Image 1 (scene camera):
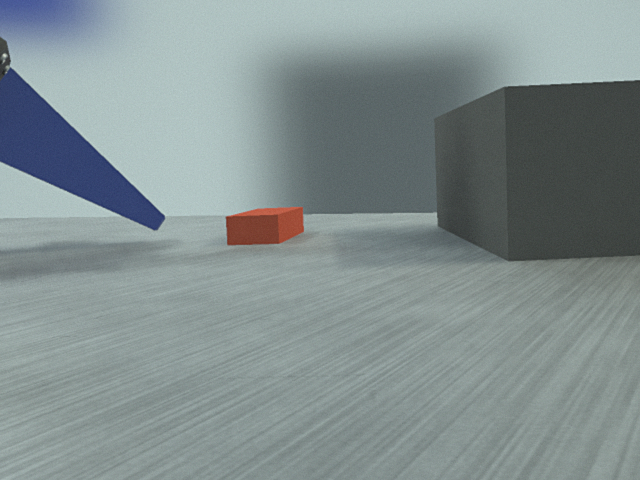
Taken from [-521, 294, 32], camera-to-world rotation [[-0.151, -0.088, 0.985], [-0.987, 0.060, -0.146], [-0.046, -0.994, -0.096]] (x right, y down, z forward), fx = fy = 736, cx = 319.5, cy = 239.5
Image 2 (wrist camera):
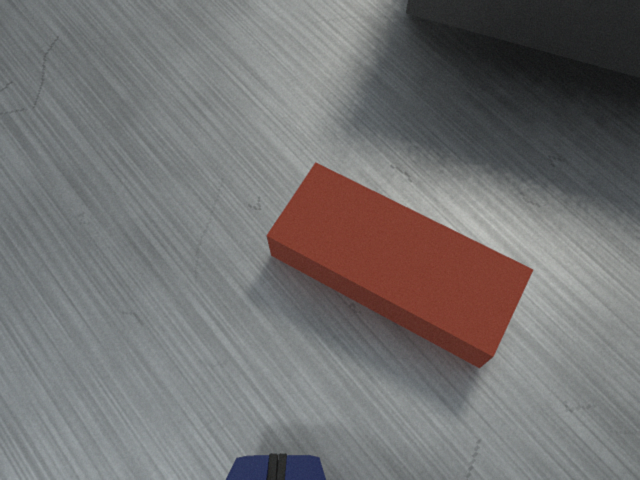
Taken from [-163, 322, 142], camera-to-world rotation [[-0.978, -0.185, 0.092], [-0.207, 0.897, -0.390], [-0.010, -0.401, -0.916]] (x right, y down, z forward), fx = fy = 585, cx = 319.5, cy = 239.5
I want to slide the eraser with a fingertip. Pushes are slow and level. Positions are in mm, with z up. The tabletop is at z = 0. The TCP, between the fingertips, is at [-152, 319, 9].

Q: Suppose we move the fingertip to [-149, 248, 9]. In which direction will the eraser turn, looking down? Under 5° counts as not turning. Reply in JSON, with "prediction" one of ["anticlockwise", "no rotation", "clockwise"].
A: {"prediction": "clockwise"}
